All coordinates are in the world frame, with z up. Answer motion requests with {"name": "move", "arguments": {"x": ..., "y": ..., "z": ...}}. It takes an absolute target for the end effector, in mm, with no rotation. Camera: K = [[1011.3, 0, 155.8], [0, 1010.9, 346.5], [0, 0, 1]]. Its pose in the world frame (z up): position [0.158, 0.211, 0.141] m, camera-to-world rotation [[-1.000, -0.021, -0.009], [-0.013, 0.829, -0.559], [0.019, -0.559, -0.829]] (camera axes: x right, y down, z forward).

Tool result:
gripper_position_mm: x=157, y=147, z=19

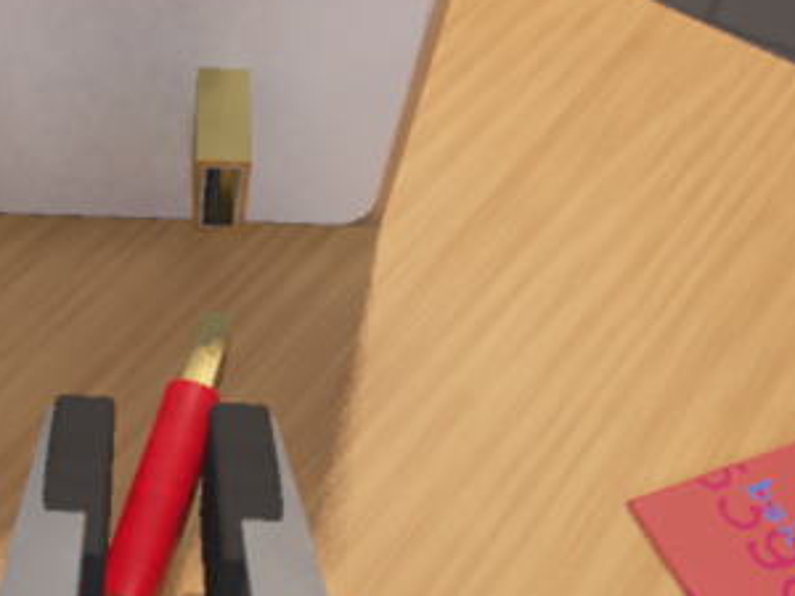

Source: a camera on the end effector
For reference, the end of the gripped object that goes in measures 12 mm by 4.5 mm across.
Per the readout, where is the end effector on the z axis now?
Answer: 19
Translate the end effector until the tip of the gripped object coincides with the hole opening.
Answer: {"name": "move", "arguments": {"x": 157, "y": 130, "z": 29}}
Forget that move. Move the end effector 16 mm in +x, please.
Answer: {"name": "move", "arguments": {"x": 173, "y": 147, "z": 19}}
